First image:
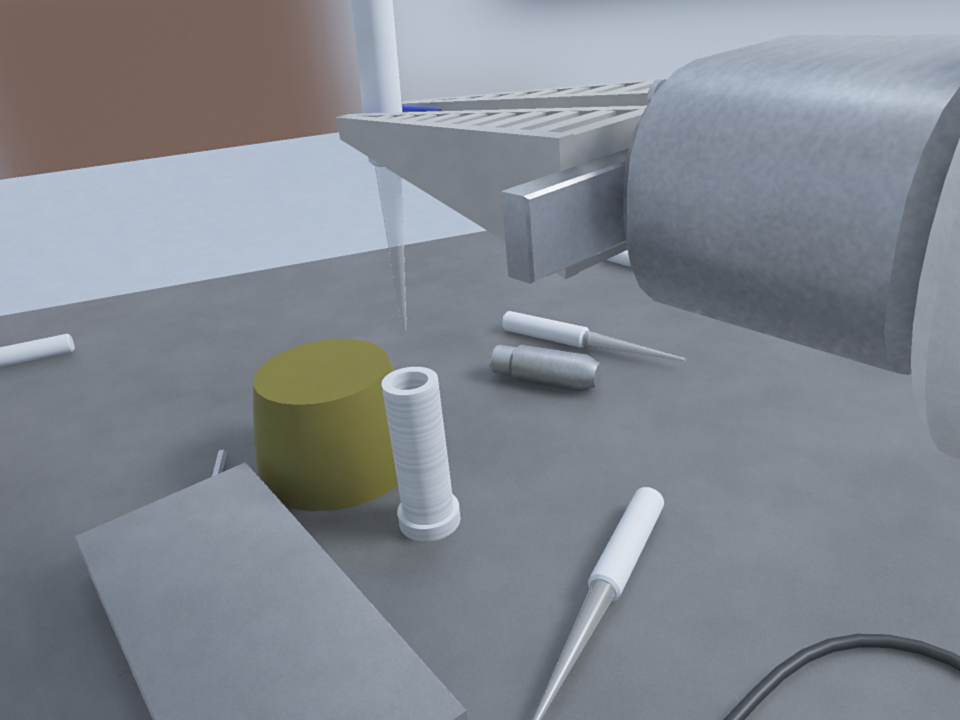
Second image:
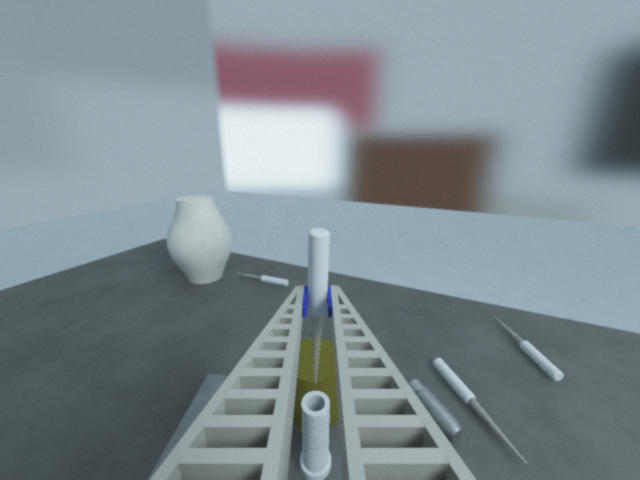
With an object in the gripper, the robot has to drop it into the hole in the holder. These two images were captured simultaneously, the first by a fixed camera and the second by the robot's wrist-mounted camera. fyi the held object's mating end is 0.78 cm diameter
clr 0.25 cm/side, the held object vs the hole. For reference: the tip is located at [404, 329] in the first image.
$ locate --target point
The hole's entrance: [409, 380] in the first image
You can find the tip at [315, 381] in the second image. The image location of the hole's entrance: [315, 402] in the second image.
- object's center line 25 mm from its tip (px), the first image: [397, 257]
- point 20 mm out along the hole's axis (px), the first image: [402, 328]
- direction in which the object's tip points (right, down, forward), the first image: [0.04, 0.87, 0.49]
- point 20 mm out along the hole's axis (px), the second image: [315, 380]
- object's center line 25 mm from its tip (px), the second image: [315, 352]
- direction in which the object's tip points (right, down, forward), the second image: [-0.03, 0.93, 0.36]
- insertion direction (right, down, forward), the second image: [-0.01, 0.95, 0.32]
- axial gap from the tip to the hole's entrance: 20.3 mm
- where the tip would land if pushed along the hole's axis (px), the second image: [315, 405]
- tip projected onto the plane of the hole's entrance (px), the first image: [411, 382]

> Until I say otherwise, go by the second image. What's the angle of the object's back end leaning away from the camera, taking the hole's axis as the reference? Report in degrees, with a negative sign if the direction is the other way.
-2

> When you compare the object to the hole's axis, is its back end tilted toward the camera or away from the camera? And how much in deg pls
2° toward

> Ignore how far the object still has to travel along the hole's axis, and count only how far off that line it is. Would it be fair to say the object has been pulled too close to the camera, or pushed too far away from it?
pulled

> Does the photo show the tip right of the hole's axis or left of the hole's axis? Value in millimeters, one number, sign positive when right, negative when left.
-0.4

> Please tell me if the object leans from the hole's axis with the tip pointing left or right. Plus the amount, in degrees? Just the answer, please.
1° left

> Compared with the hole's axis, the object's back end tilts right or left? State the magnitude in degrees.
1° right

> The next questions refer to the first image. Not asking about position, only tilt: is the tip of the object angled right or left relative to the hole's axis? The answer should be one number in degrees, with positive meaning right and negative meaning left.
-2

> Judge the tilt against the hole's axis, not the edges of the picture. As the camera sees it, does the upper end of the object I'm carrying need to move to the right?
No
